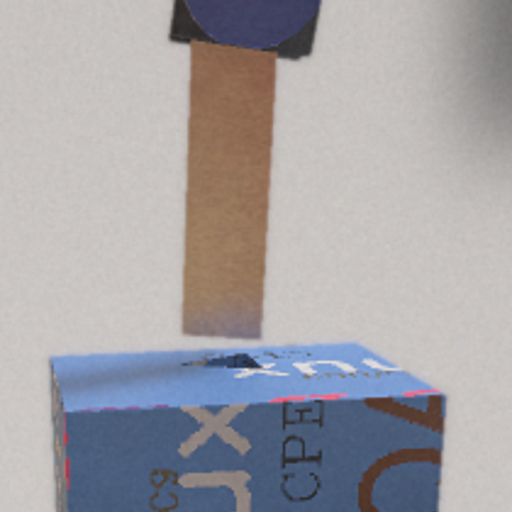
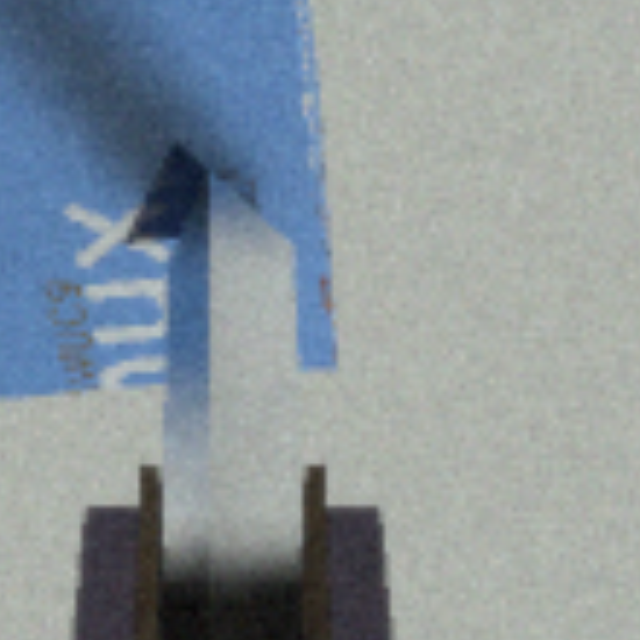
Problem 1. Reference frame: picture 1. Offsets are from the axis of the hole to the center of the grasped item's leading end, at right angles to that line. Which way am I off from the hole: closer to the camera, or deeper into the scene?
Deeper into the scene.
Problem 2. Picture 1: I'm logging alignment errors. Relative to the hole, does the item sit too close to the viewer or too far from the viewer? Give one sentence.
It sits too far from the viewer.
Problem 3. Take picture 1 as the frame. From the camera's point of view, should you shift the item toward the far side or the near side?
The near side
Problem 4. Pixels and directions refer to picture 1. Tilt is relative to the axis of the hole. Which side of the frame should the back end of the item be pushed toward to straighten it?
Left
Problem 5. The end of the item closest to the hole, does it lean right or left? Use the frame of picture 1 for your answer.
It leans left.
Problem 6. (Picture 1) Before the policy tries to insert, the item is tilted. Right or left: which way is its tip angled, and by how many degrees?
Left, 2.1 degrees
